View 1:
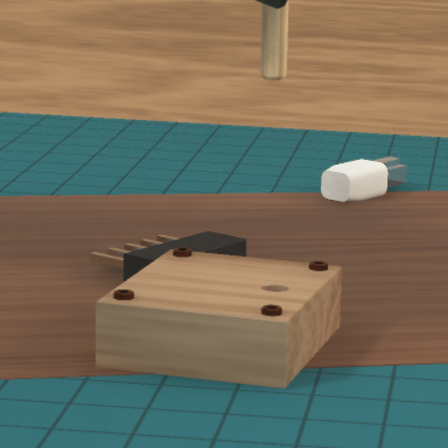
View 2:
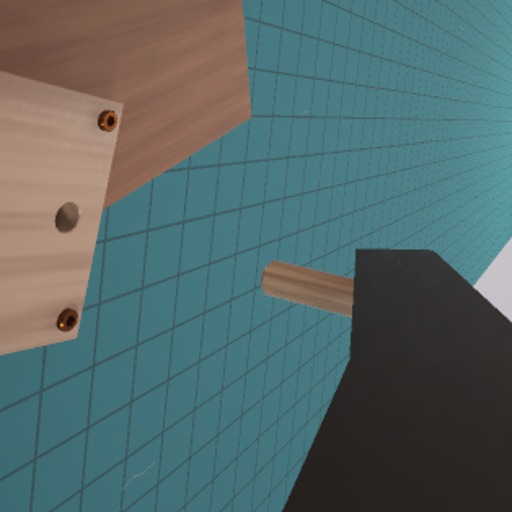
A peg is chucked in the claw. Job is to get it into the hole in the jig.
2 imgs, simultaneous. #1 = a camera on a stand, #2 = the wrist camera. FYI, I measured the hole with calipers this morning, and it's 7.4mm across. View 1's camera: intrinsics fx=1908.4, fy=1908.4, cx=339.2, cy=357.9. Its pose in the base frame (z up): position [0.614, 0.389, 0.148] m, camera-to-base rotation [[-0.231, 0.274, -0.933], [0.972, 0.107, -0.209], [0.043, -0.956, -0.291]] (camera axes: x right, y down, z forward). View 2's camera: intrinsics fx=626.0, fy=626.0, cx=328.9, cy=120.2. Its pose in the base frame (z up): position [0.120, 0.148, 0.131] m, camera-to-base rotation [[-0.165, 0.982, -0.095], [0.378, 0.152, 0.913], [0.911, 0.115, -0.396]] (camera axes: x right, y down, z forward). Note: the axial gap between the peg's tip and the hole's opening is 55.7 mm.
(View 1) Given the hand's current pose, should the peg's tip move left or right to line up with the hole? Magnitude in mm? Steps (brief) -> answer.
Leading end at (273, 79), hole at (275, 287)
Gap along the axis ≈ 55.7 mm
Pushed straight in, it lands at (266, 288)
Its miss has a component of 9.0 px left
Scale that way ≈ 3.77 px/mm
Offset = 9.0 / 3.77 = 2.4 mm
Final answer: right, 2.4 mm
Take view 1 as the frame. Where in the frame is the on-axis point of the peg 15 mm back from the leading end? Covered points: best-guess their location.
(274, 20)
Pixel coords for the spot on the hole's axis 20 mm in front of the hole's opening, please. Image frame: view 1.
(277, 214)
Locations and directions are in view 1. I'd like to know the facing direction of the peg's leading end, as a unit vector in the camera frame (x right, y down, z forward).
[-0.04, 0.95, 0.29]
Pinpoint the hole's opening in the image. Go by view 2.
(68, 217)
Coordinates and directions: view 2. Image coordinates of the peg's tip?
(266, 276)
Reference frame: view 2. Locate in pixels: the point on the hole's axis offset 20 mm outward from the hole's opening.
(134, 233)
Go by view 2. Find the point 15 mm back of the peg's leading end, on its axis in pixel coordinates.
(335, 293)
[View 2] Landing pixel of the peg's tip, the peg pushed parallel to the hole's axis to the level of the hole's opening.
(60, 225)
